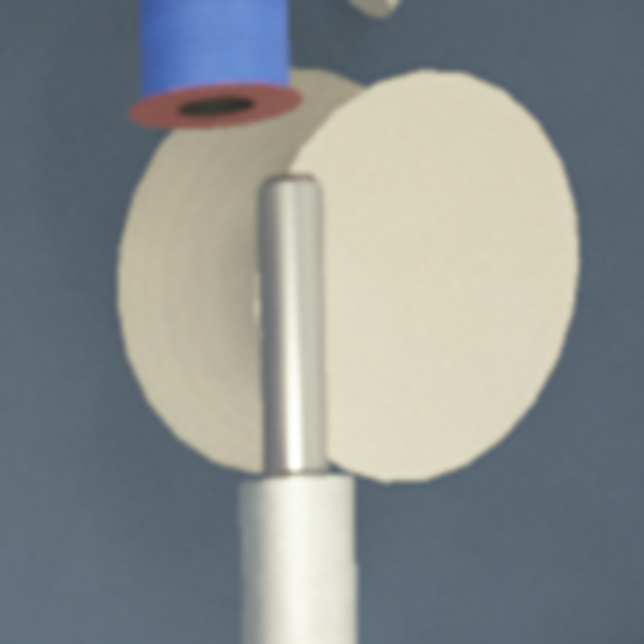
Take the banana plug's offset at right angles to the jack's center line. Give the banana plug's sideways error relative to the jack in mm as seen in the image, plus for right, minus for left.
+4.2 mm
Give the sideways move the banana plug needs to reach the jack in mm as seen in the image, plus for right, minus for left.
-4.2 mm
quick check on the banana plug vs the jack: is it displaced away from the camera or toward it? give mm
away from the camera, 5.8 mm
